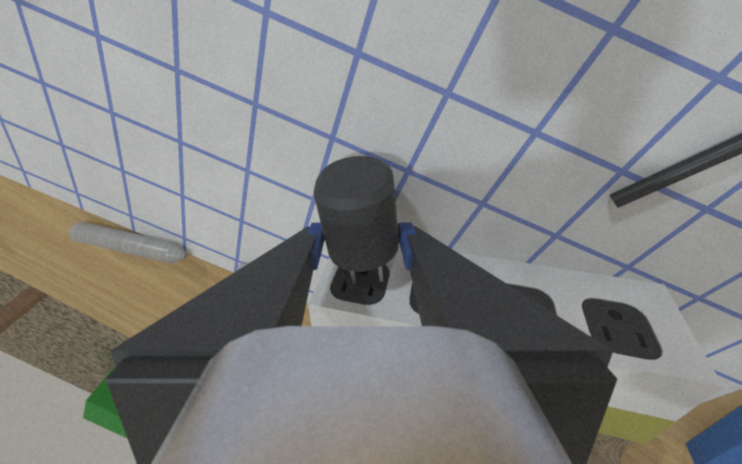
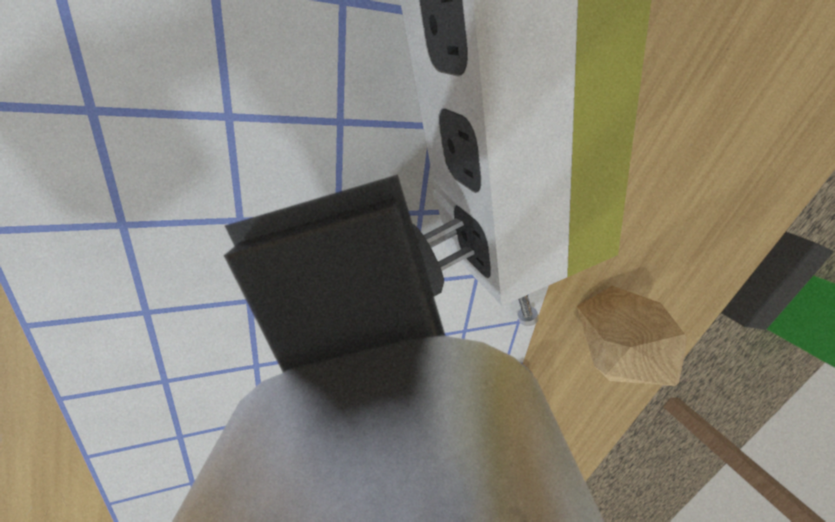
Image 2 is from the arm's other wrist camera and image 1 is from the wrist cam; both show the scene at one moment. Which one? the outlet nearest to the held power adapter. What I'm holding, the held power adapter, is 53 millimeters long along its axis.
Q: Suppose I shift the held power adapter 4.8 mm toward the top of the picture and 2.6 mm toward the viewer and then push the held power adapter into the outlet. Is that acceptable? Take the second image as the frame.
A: No. That move goes the wrong way. Swing the held power adapter's rear end 6 degrees toward the top of the picture and 3 degrees toward the viewer, pivoting on its leading end. Turn it 14 degrees clockwise, as seen from its rear end. Shift the held power adapter 4.8 mm toward the bottom of the picture and 2.6 mm toward the viewer. Then slide it straight in.
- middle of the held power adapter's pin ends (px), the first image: (367, 270)
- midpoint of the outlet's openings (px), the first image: (360, 279)
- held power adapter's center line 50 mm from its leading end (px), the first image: (353, 181)
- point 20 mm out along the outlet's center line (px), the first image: (360, 248)
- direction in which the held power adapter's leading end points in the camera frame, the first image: [0.12, 0.78, 0.62]
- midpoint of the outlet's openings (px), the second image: (471, 241)
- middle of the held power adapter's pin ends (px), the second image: (460, 232)
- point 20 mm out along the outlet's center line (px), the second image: (424, 259)
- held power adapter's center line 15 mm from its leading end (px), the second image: (427, 249)
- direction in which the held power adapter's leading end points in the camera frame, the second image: [0.88, -0.46, 0.12]
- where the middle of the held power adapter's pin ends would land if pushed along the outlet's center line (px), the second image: (464, 230)
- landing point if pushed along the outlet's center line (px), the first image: (367, 273)
